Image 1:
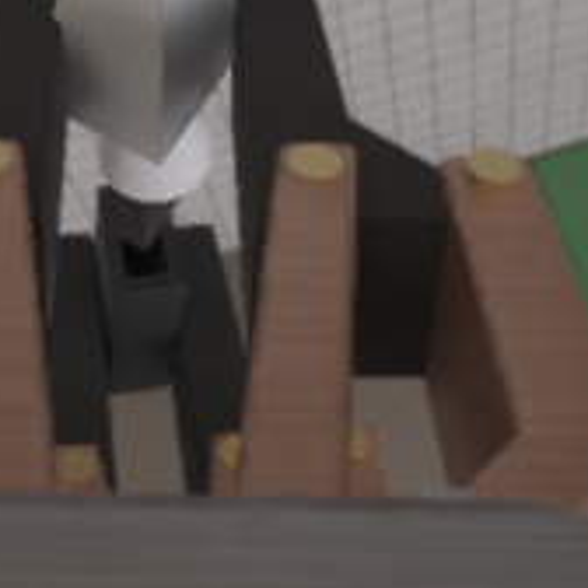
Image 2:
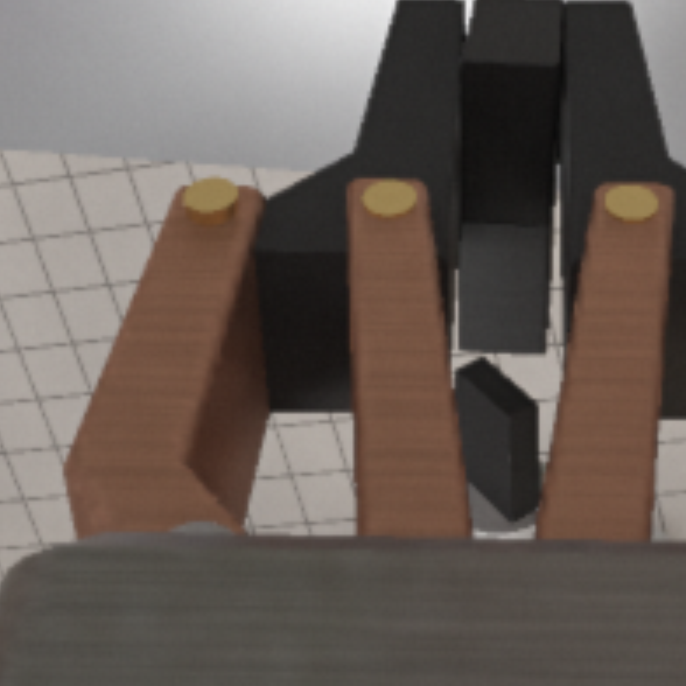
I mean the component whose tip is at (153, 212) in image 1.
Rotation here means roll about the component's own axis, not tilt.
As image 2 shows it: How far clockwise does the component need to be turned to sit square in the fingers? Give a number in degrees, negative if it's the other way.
31
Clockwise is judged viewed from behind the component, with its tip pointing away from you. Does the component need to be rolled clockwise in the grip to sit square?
no
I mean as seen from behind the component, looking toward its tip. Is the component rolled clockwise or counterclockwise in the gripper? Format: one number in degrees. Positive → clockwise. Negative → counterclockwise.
31
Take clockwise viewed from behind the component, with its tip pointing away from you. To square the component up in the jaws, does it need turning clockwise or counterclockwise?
counterclockwise
